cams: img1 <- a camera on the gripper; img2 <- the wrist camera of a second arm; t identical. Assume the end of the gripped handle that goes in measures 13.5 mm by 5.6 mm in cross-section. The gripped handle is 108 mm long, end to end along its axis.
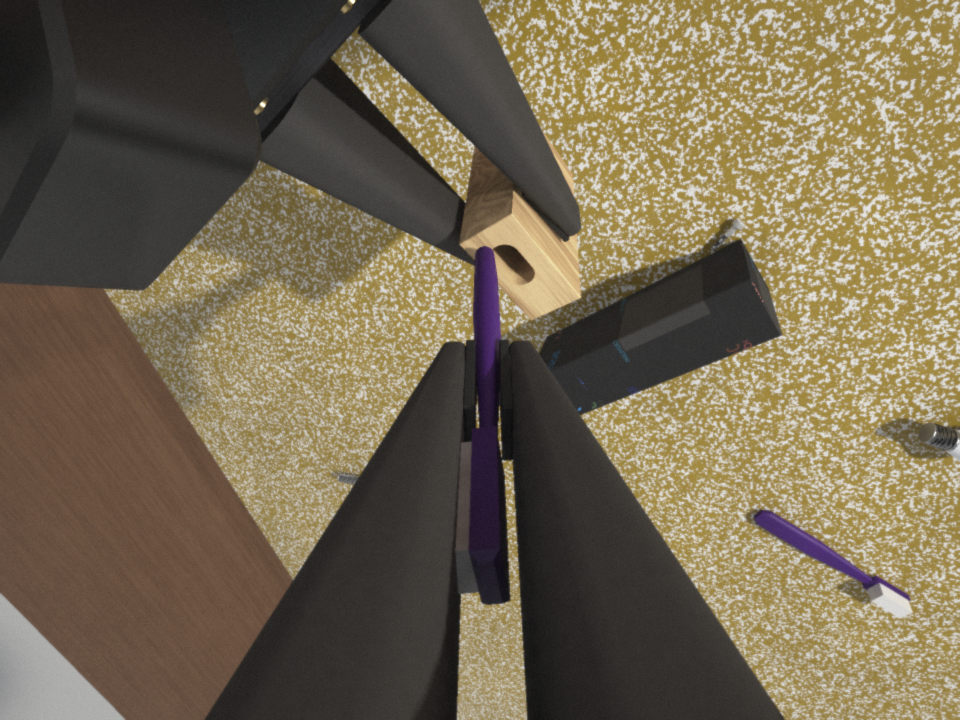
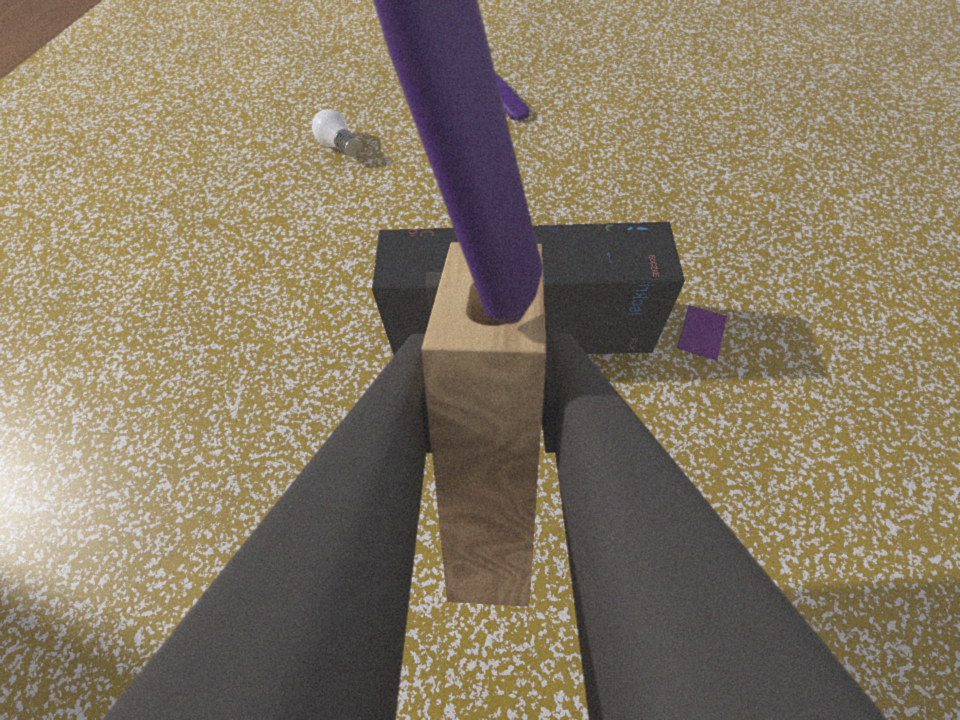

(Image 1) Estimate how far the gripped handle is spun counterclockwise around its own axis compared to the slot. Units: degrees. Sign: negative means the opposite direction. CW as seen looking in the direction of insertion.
-28.1
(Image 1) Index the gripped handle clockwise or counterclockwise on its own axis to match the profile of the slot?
counterclockwise
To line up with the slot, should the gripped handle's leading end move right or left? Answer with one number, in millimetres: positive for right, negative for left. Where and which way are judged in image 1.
+7.8
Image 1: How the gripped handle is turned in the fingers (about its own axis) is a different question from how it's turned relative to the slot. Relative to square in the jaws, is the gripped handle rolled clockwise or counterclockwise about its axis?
counterclockwise
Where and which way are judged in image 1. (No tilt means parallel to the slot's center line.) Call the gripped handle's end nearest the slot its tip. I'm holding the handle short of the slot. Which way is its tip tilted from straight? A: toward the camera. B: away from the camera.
B
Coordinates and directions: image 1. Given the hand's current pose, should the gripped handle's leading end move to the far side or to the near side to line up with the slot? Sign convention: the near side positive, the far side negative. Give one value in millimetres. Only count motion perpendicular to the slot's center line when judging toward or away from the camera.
-2.7
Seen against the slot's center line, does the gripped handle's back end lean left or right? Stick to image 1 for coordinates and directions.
right
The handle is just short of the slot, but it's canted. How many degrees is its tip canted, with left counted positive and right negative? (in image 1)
+3.1°
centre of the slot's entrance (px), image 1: [512, 265]
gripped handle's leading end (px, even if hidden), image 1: [486, 262]
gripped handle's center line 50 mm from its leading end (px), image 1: [487, 350]
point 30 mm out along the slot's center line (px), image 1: [508, 338]
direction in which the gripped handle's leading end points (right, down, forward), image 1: [0.01, -0.53, 0.85]
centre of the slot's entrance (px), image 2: [494, 299]
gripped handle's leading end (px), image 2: [519, 306]
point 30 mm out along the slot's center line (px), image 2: [494, 114]
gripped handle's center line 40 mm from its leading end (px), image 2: [438, 39]
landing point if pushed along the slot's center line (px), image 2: [519, 321]
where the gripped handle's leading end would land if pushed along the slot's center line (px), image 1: [487, 256]
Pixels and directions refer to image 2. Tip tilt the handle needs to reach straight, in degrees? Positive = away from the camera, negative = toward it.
-11.8°
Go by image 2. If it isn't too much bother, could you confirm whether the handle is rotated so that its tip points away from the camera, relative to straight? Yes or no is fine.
Yes
